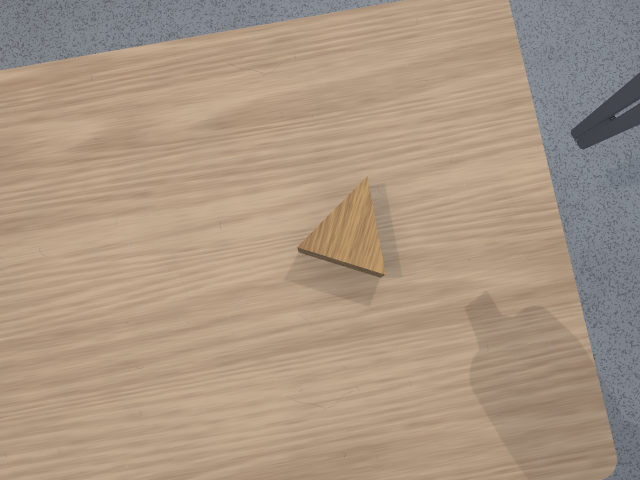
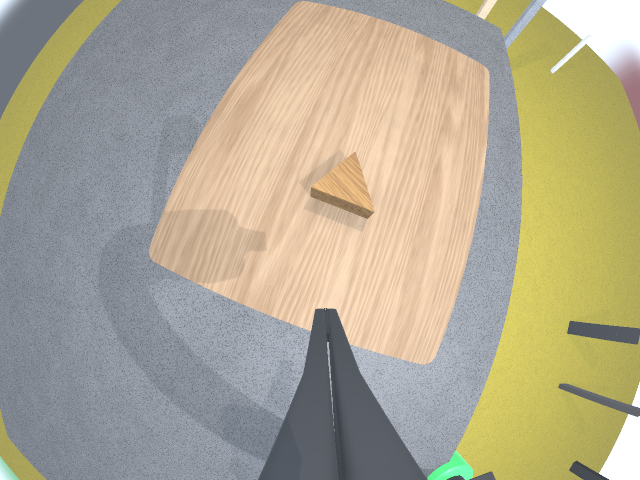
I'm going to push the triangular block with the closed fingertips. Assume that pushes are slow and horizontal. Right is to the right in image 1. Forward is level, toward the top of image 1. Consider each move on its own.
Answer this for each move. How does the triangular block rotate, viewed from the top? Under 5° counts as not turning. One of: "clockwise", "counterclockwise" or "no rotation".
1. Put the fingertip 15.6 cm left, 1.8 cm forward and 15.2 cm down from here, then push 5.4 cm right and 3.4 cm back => clockwise
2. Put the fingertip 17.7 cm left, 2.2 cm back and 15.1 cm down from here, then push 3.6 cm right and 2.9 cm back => counterclockwise
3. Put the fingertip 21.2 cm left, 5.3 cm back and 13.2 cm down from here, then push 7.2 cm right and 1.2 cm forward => counterclockwise
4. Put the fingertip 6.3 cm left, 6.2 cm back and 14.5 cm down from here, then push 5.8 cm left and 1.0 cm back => clockwise
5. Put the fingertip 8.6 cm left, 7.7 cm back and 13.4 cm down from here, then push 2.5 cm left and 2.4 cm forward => clockwise
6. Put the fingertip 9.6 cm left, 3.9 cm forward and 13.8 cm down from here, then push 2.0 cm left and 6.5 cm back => counterclockwise
